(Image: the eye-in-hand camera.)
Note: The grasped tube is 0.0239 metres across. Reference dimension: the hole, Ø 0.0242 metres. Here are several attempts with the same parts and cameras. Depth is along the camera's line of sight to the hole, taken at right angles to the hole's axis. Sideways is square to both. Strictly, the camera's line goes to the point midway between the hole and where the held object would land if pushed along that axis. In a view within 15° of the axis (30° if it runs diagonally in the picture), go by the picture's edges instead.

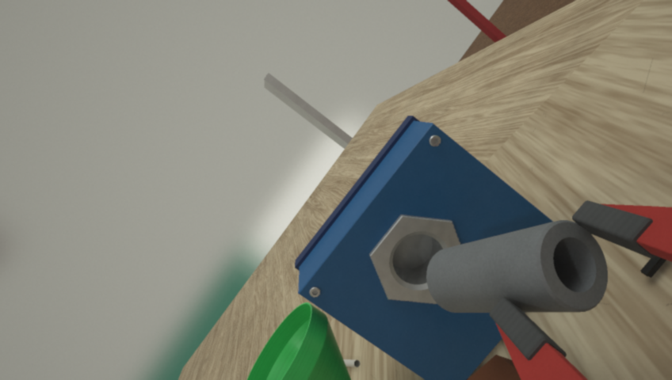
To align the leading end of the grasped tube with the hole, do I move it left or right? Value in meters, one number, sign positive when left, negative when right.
0.0039
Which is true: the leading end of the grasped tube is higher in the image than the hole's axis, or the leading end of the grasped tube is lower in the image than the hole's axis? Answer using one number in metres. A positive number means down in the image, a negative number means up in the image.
-0.0053
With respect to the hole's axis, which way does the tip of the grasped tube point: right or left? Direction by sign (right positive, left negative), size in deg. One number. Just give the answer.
-16
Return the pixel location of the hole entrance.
(419, 261)

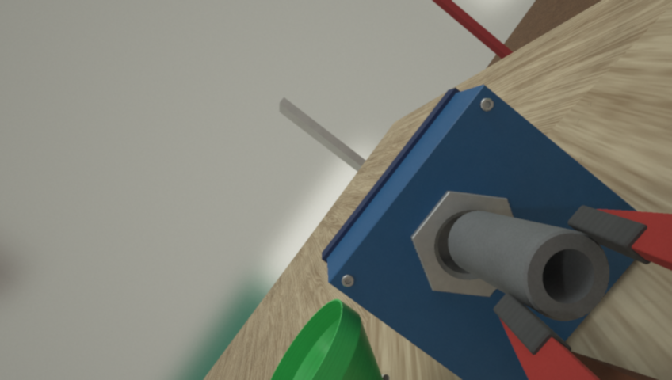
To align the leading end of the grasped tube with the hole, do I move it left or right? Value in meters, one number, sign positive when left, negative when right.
0.0019
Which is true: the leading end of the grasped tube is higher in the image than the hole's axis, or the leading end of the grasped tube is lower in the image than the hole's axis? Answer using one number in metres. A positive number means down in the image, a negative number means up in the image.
-0.0023
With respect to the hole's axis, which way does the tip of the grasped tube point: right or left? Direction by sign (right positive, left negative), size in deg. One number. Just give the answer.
-4
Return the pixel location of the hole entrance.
(469, 245)

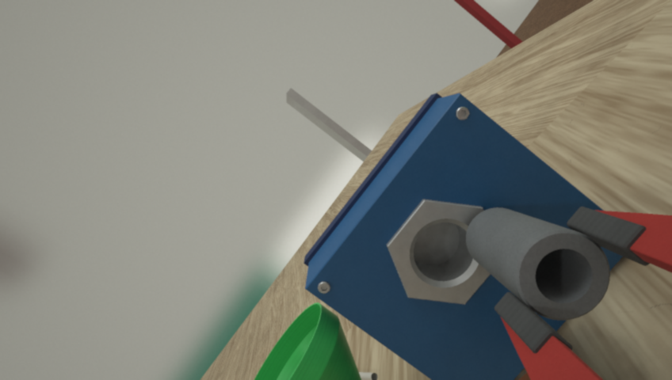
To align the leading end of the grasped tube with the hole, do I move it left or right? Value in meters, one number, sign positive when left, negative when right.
0.0188
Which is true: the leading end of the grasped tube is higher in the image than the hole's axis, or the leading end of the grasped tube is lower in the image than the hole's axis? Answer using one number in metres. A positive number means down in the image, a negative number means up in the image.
-0.0070
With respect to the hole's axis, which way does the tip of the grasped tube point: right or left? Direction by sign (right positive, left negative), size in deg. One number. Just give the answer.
4
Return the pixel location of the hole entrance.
(445, 253)

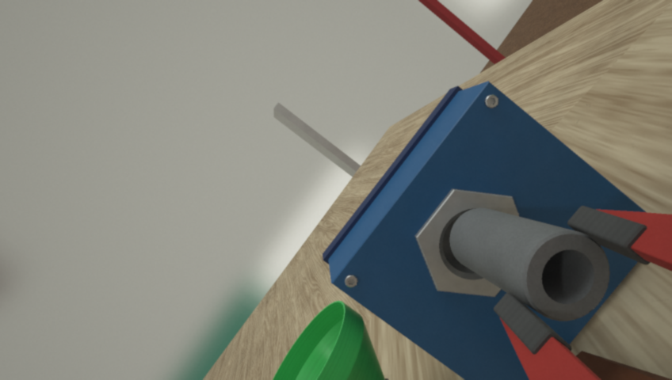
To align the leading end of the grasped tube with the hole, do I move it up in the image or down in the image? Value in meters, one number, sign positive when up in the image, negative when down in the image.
-0.0028
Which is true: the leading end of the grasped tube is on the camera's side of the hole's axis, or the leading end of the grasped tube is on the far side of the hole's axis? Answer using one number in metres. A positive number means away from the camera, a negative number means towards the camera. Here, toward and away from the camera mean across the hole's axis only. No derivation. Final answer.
0.0001
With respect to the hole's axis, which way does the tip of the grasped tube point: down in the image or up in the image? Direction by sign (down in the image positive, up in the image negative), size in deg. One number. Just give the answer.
3
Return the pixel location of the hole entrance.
(475, 244)

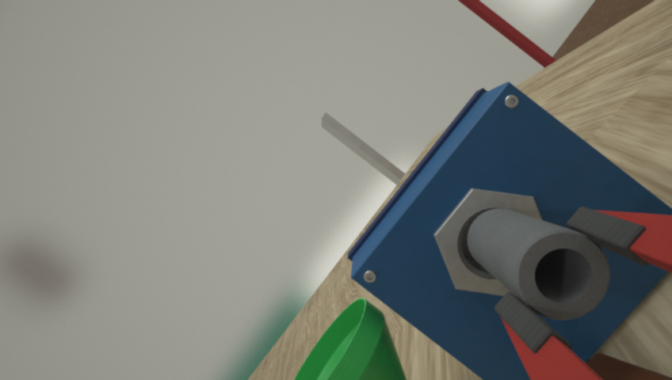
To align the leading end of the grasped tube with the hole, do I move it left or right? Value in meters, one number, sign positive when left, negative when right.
0.0014
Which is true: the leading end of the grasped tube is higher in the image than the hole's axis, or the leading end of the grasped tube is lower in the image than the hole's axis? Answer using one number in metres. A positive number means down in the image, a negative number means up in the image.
-0.0020
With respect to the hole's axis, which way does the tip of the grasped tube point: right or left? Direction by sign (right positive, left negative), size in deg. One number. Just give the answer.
1
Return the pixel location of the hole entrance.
(494, 243)

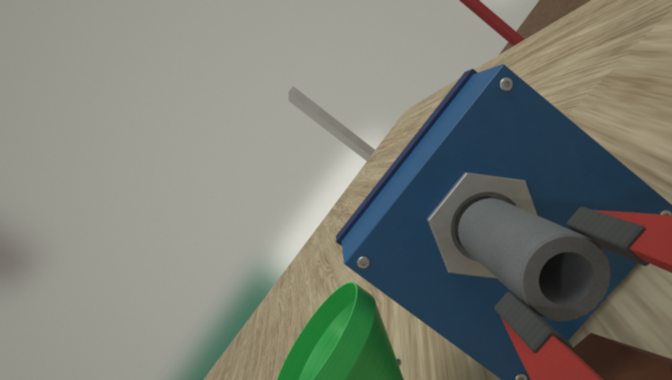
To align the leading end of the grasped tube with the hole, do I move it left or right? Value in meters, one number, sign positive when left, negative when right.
0.0000
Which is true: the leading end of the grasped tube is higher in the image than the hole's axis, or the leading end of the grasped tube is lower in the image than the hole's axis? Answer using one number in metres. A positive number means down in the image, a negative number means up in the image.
0.0000
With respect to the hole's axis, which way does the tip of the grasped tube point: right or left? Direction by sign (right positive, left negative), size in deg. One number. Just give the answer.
0
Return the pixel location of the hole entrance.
(486, 227)

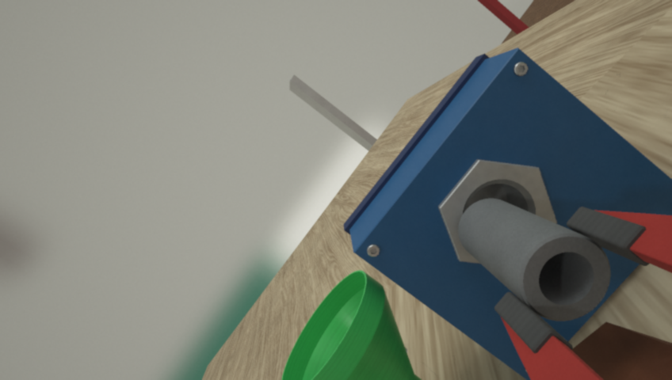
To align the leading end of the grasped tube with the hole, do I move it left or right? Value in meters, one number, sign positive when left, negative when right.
-0.0037
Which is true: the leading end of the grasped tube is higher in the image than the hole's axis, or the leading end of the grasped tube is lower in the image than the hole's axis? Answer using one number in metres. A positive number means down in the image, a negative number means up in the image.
0.0051
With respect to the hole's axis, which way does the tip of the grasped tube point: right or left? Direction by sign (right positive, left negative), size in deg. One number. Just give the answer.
0
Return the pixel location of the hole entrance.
(499, 215)

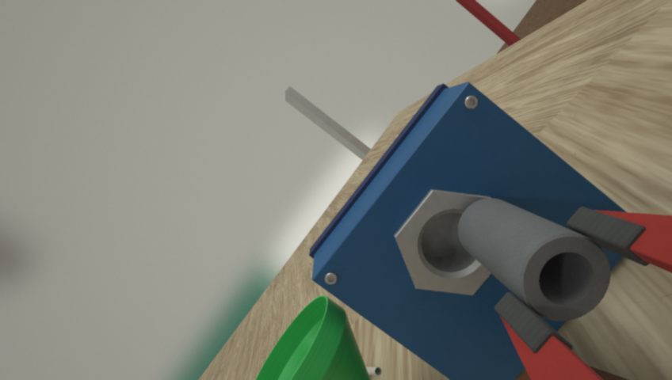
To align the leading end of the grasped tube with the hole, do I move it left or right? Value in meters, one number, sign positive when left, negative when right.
0.0126
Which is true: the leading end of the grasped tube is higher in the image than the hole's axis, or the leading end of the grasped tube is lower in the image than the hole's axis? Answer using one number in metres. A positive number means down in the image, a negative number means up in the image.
-0.0067
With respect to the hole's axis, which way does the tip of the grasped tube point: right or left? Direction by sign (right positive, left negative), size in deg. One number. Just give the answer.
0
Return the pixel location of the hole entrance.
(453, 244)
